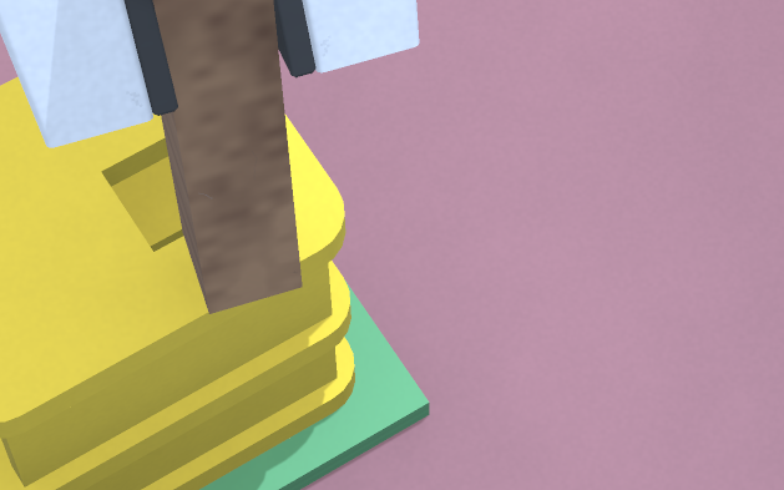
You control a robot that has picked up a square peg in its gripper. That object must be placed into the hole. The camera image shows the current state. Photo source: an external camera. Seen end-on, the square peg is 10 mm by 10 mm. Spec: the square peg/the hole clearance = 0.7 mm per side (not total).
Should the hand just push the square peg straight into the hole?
Not yet. Twist the square peg 14° counterclockwise, as seen from its upper end. Shift the square peg 6 mm left and 11 mm to the far side. Then slide it straight in.
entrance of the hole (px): [174, 186]
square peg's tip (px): [242, 259]
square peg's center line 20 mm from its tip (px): [228, 165]
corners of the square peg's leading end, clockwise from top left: [182, 232], [274, 206], [302, 287], [209, 314]
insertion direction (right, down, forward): [-0.03, 0.45, 0.89]
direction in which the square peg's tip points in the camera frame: [-0.03, 0.45, 0.89]
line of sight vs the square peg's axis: 27°
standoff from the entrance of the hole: 2 mm
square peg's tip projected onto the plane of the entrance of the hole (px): [243, 269]
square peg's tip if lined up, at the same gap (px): [172, 176]
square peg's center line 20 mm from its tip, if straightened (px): [228, 165]
